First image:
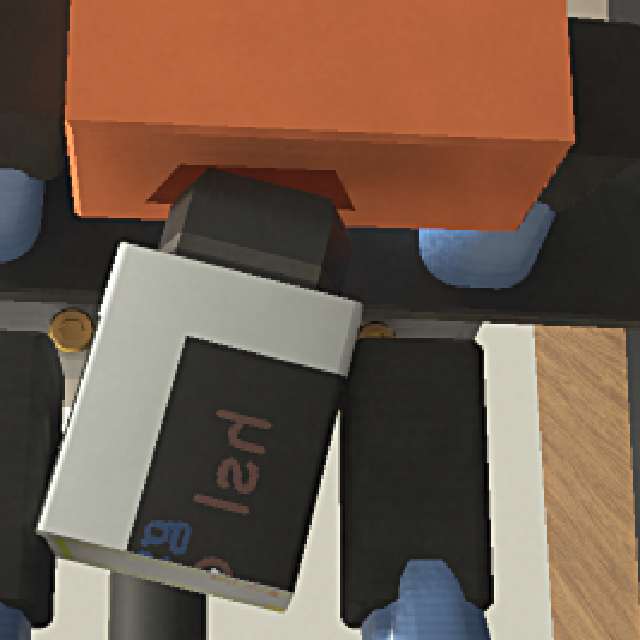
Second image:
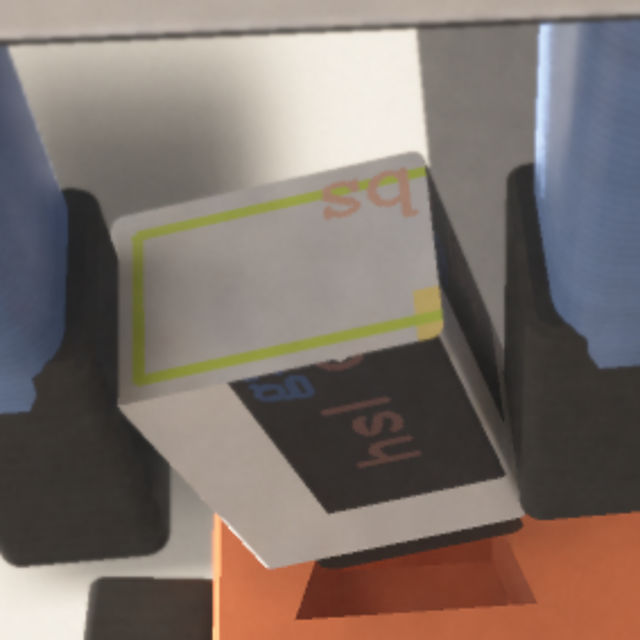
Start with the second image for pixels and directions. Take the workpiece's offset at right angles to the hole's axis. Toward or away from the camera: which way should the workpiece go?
Toward the camera
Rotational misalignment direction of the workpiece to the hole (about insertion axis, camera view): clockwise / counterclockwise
counterclockwise
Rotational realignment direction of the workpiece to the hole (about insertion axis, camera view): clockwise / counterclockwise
clockwise
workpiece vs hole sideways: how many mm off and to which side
1.0 mm, right
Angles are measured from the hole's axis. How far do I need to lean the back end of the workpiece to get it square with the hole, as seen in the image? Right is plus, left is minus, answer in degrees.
13.8°
